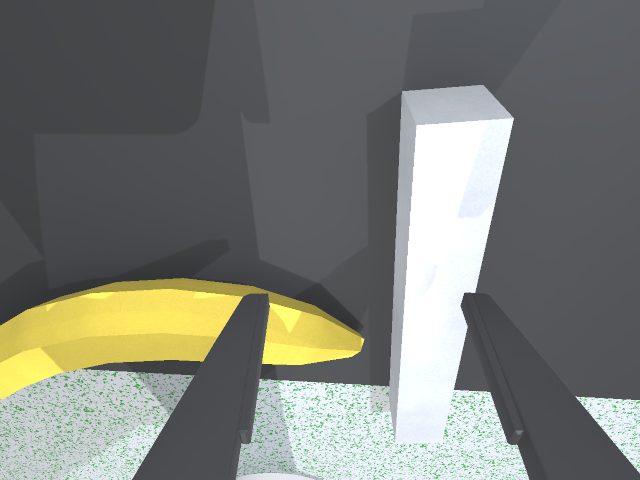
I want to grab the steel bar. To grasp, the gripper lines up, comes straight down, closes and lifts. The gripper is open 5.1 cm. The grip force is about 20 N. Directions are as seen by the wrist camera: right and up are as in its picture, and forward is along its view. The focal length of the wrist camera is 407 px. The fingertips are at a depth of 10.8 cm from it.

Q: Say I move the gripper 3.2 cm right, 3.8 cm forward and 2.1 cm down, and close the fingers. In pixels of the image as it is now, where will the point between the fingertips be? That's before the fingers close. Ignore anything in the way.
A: (442, 343)

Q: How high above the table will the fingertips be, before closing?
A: 2.7 cm

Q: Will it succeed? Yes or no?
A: No

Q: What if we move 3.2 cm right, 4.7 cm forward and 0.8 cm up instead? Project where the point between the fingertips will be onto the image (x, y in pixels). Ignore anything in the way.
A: (435, 261)

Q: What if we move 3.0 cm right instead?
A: (479, 298)

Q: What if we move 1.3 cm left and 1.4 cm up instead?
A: (315, 244)

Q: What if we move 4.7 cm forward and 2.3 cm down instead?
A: (351, 342)
